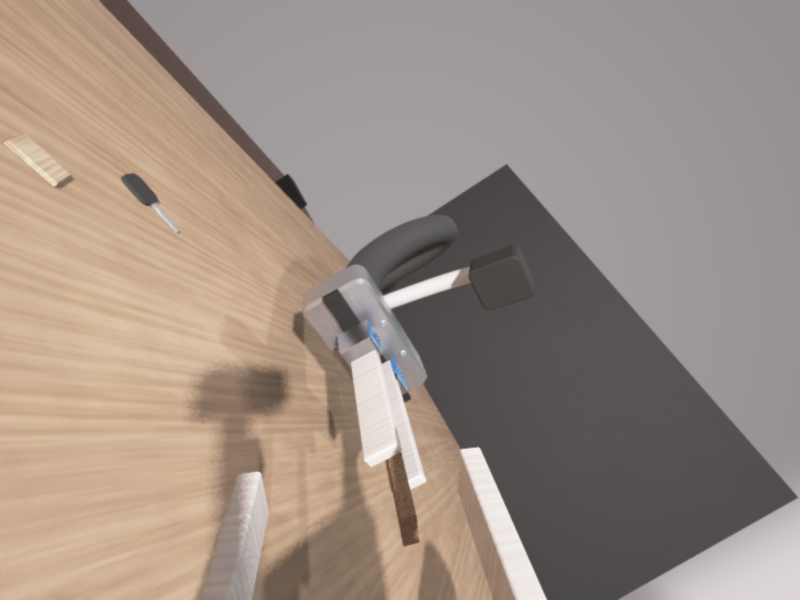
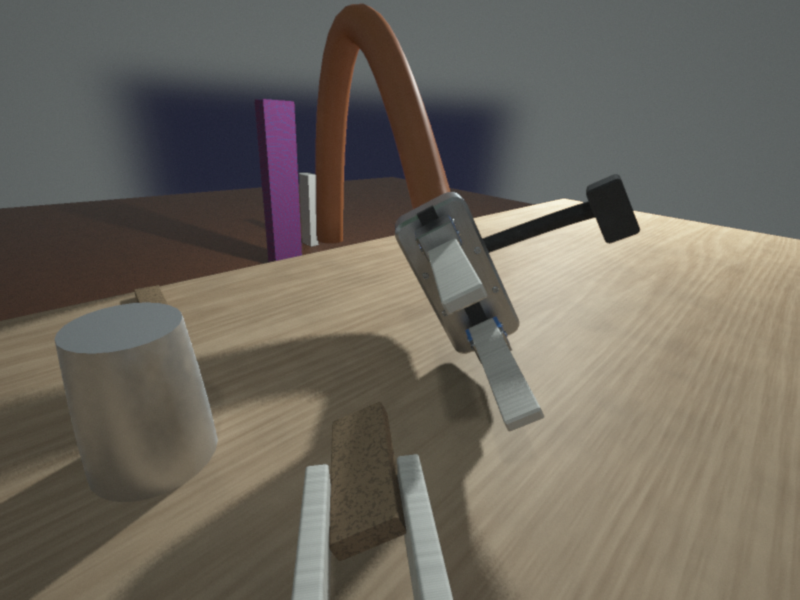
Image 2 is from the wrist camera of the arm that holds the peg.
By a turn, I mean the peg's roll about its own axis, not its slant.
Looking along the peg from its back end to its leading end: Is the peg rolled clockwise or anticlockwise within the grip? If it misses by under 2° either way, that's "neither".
anticlockwise

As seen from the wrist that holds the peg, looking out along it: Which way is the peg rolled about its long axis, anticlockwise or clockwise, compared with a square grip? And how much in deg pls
anticlockwise, 22°

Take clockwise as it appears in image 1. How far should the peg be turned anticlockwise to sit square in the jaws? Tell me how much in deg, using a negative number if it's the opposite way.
22

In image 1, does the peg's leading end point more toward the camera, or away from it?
toward

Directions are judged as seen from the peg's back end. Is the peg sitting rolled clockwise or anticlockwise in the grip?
anticlockwise
